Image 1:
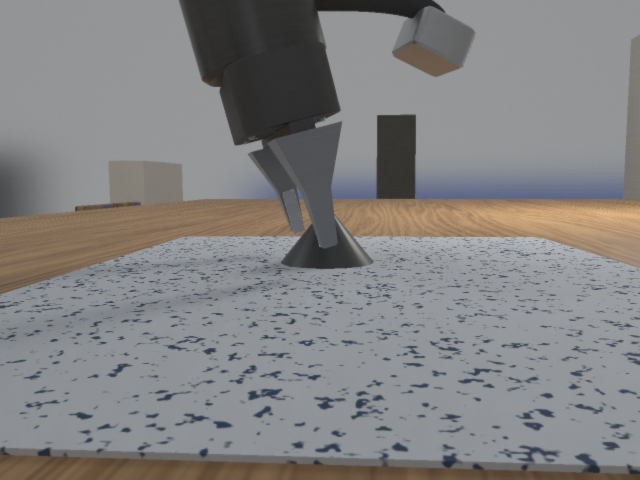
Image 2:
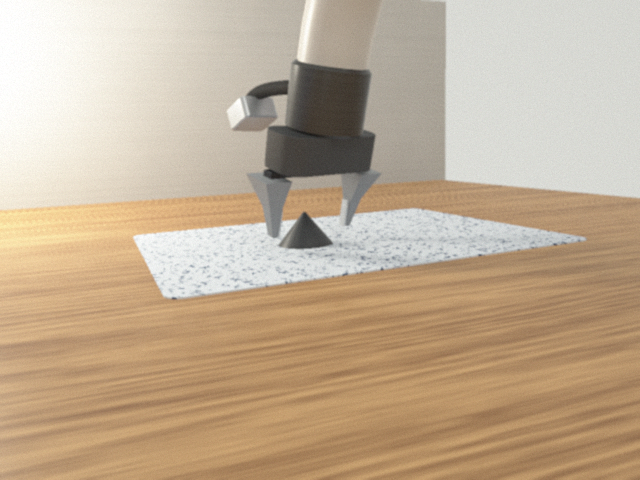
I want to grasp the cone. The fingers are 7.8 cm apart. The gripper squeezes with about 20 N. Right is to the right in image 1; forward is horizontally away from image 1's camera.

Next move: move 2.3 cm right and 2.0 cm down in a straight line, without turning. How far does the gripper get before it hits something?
About 2.0 cm
